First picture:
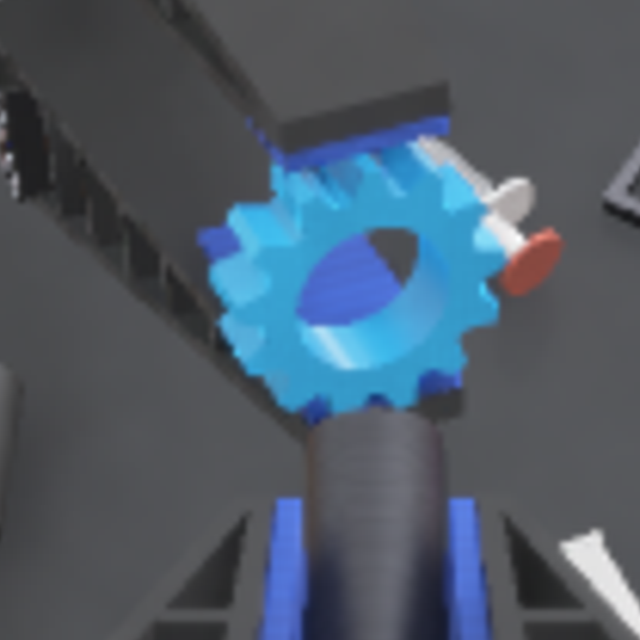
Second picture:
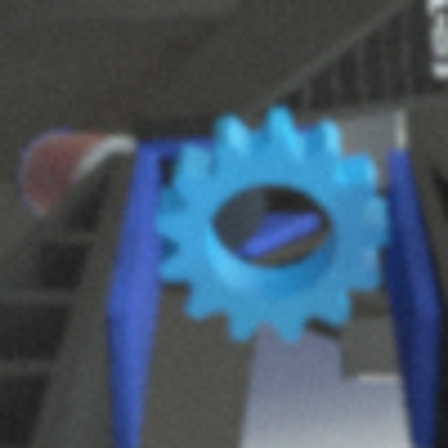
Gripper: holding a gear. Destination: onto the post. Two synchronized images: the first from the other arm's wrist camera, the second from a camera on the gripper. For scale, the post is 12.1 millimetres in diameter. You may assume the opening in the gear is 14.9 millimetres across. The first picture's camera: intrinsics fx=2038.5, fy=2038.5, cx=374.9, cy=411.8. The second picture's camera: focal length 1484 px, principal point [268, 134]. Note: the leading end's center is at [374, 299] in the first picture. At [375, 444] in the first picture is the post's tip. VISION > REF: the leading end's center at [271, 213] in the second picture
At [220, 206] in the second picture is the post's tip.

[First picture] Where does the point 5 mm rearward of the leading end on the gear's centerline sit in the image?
[354, 272]
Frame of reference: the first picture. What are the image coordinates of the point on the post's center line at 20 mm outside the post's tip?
[375, 261]
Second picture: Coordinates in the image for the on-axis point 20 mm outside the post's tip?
[274, 216]
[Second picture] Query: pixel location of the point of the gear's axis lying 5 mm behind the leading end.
[271, 232]
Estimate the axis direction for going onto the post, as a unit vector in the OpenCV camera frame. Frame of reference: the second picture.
[-0.34, -0.01, 0.94]
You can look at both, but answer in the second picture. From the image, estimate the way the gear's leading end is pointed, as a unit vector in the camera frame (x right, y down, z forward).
[0.00, -0.40, 0.92]
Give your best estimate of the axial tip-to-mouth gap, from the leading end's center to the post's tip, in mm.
14.5 mm
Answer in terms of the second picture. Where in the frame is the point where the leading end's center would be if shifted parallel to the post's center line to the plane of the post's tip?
[232, 206]
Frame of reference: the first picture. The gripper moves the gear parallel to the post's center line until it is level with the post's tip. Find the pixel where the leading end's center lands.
[374, 434]
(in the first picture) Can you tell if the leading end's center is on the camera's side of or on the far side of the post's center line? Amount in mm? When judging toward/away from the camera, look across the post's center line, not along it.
camera's side, 1.6 mm
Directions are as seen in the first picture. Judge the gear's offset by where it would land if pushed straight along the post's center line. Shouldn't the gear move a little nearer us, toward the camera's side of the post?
No
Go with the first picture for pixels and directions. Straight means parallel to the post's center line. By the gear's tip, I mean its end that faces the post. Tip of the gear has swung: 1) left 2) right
2
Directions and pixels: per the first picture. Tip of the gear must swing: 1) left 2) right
1
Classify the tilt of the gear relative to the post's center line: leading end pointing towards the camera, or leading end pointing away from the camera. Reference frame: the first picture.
towards
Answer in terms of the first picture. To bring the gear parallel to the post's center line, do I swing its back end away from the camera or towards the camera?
towards
